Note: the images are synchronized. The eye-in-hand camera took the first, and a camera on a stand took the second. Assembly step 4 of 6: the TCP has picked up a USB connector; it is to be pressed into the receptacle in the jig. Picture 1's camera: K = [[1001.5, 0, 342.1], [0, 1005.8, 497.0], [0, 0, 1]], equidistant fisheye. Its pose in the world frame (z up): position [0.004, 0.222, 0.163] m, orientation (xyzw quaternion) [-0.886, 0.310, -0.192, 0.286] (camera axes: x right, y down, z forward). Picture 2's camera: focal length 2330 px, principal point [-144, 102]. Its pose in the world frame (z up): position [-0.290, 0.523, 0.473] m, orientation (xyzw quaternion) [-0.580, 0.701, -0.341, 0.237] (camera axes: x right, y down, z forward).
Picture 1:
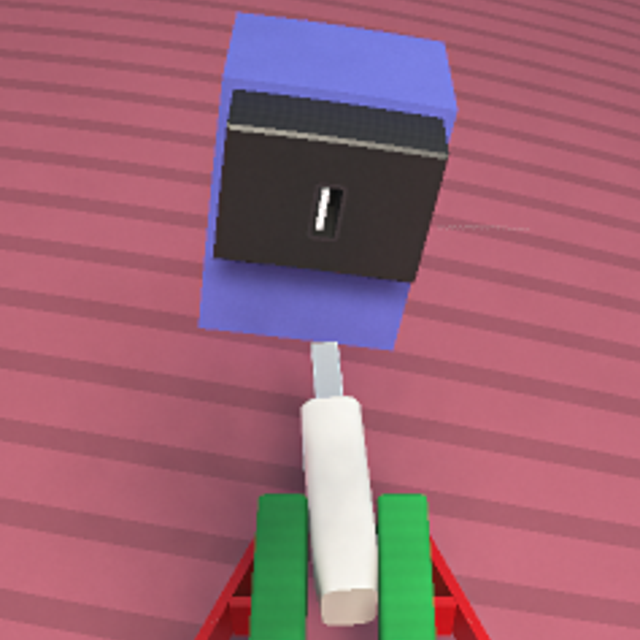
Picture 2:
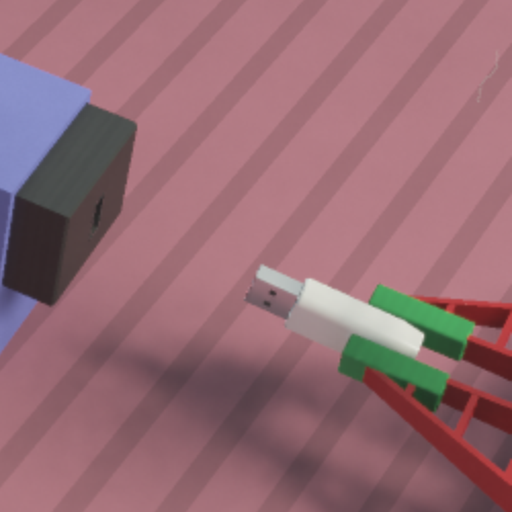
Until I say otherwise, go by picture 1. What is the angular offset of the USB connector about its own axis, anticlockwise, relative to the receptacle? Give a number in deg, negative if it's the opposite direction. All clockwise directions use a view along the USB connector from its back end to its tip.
9

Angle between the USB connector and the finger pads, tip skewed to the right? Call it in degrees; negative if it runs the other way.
-5

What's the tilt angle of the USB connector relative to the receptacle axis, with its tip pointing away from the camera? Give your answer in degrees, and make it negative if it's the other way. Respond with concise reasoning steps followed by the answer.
If it were straight, the USB connector would be seen about 43° from end-on
It's seen about 53° from end-on
Its back end leans 53 - 43 = 10° further from the camera, so its tip points nearer to the camera
Answer: -10

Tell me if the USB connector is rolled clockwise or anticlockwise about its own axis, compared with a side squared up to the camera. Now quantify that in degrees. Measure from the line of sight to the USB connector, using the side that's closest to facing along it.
3° clockwise

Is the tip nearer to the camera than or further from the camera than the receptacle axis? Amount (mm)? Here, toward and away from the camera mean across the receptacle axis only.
0.1 mm further

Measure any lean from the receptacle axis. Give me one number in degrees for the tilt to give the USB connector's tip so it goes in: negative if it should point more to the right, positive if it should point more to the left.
-6°

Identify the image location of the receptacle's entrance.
[326, 212]

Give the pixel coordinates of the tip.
[324, 363]

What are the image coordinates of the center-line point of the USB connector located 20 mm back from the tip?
[334, 464]

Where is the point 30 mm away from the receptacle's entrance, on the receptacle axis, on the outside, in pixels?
[324, 307]

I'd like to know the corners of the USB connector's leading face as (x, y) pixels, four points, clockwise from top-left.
[310, 342], [337, 340], [337, 383], [311, 385]

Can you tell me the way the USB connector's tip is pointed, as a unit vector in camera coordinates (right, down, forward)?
[-0.09, -0.87, 0.49]

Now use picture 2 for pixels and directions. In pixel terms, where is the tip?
[252, 282]

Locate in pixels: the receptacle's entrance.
[96, 216]

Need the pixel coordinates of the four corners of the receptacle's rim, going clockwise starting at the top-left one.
[103, 194], [97, 228], [89, 238], [95, 205]

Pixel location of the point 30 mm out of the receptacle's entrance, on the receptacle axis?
[200, 260]

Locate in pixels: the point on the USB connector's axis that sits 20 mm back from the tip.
[323, 315]

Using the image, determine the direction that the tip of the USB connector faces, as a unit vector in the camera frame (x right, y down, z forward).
[-0.90, -0.41, 0.15]

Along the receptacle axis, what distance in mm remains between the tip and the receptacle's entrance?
44.7 mm

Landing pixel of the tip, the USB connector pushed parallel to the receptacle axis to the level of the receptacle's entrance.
[96, 216]

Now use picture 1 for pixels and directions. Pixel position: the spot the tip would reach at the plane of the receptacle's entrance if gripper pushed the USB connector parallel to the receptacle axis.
[327, 213]

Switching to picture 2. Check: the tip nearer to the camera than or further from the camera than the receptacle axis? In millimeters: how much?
0.1 mm further

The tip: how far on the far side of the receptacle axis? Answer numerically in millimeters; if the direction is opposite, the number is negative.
0.1
